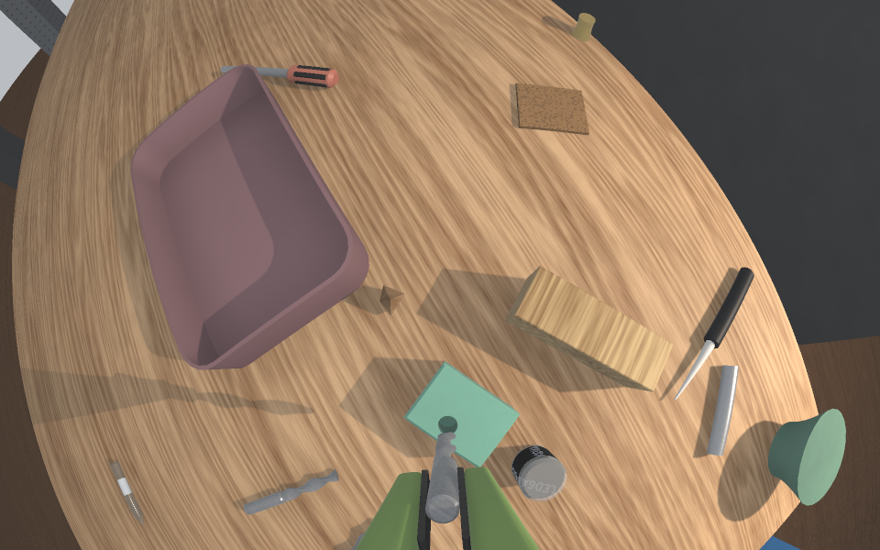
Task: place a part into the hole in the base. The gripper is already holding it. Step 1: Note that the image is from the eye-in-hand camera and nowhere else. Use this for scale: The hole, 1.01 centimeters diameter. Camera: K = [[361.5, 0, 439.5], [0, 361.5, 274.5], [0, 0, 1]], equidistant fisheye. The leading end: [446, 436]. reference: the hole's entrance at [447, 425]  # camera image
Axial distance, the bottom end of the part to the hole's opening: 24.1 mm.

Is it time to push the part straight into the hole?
Yes. It's lined up and straight, so slide it straight in.
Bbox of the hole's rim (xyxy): [437, 416, 457, 434]
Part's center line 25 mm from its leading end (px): [445, 451]
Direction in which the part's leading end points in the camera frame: [0.03, 0.20, 0.98]
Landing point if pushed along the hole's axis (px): [447, 425]
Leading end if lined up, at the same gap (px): [446, 436]
